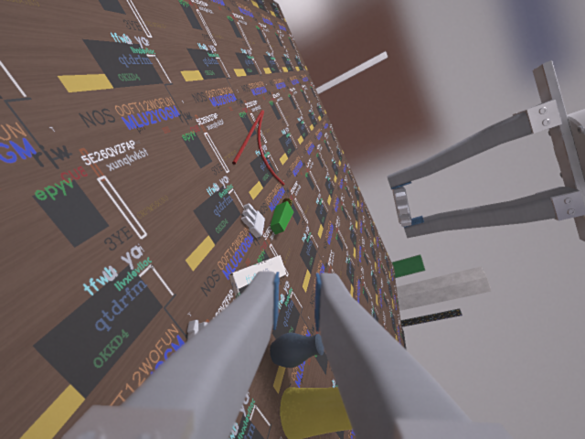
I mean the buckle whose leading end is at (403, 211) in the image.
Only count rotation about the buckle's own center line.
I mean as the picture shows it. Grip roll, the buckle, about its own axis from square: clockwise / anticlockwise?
clockwise
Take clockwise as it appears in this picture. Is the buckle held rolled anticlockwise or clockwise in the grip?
clockwise
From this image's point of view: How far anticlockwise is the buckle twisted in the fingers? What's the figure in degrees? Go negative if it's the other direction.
-6
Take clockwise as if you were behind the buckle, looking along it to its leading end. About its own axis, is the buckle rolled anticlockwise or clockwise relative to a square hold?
anticlockwise
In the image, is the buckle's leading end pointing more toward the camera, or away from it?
toward
